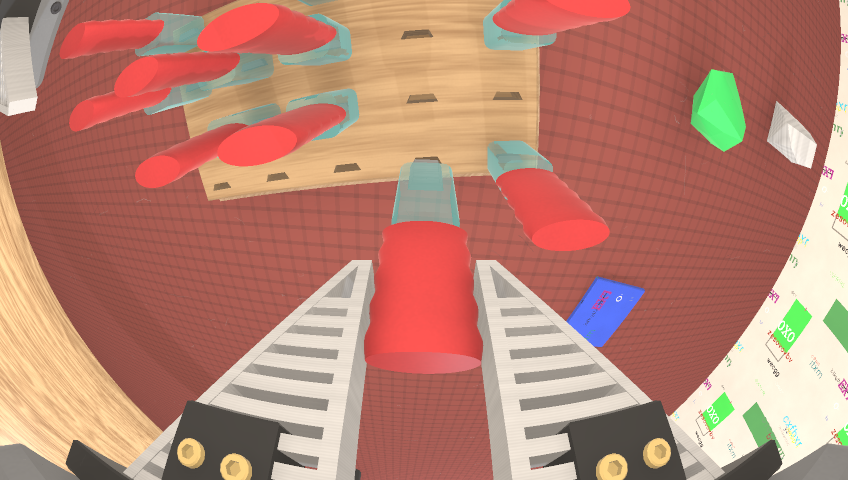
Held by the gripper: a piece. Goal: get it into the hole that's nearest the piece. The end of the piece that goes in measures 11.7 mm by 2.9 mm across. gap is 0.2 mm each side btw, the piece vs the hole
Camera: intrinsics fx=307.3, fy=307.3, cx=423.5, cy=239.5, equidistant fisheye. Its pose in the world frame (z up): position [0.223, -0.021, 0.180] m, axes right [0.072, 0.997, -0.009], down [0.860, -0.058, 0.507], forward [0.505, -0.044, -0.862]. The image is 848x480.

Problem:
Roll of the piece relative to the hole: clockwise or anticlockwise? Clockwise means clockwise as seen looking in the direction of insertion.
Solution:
clockwise
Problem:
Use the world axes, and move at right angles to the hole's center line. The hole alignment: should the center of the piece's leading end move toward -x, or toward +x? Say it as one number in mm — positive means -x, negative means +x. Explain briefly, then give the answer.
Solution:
Move to the right ≈ 0.2 mm, along [0.08, 1.00, 0.00]
Move away from the viewer ≈ 1.7 mm, along [1.00, -0.08, 0.00]
x: 0.2 × 0.08 + 1.7 × 1.0 = 1.7 mm
So: -1.7
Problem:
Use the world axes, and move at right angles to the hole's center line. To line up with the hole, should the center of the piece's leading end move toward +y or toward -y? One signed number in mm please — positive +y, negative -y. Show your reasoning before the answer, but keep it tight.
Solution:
Move to the right ≈ 0.2 mm, along [0.08, 1.00, 0.00]
Move away from the viewer ≈ 1.7 mm, along [1.00, -0.08, 0.00]
y: 0.2 × 1.0 + 1.7 × -0.08 = 0.1 mm
So: 0.1
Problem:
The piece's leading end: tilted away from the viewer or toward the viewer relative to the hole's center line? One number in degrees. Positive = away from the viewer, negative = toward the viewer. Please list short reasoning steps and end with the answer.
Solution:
Leading end at (426, 162)
50 mm back along its center line: (424, 249)
If it were straight, that would be at (425, 224)
The difference has a component of 26.2 px away from the viewer
At about 3.69 px/mm, that's 26.2 / 3.69 = 7.1 mm
Its tail end leans asin(7.1 / 50) = 8° that way, so its leading end points toward the viewer
So: -8
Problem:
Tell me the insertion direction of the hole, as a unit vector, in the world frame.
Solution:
[0.00, 0.00, -1.00]
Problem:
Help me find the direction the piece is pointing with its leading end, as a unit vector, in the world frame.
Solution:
[-0.14, 0.01, -0.99]
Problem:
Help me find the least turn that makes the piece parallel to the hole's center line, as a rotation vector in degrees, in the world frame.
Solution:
[-1, -8, 0]
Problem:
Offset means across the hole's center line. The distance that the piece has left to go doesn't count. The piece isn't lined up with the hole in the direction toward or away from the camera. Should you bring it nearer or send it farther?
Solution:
Farther
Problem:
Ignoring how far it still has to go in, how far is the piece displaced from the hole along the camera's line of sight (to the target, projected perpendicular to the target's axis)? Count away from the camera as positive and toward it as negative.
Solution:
-1.7 mm
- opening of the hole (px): (426, 160)
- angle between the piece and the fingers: 1°
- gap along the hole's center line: 8.8 mm
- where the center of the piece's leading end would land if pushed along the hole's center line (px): (426, 156)
